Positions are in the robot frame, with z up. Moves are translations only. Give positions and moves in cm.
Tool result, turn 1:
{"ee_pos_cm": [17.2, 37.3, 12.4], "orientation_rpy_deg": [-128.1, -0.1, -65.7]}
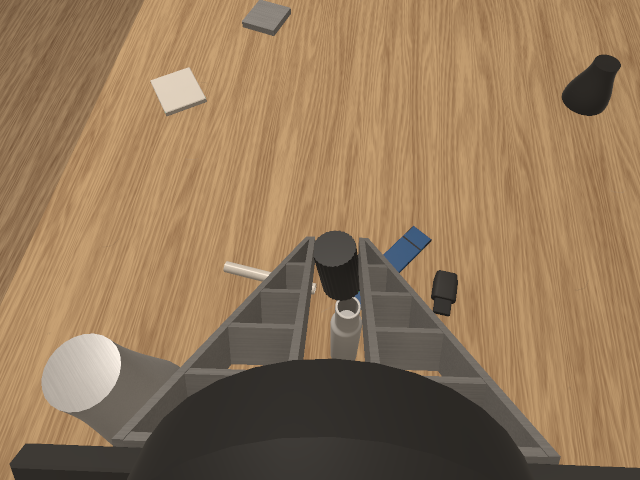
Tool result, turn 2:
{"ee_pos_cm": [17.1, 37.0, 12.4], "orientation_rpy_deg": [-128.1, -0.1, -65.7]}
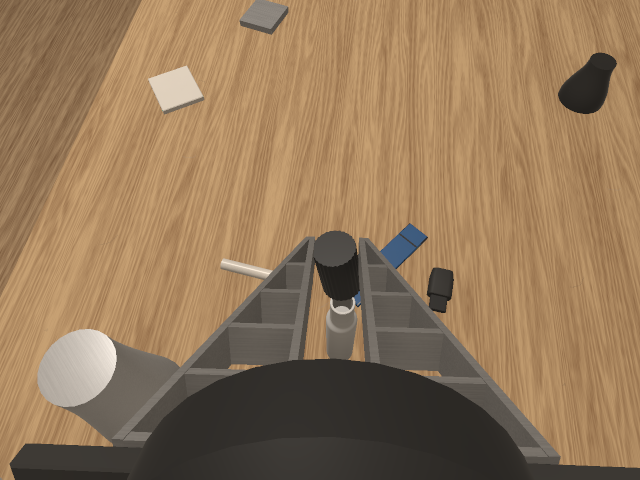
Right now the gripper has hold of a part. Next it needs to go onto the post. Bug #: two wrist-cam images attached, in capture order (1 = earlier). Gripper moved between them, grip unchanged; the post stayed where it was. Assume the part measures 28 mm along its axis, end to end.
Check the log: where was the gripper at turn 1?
[17.2, 37.3, 12.4]
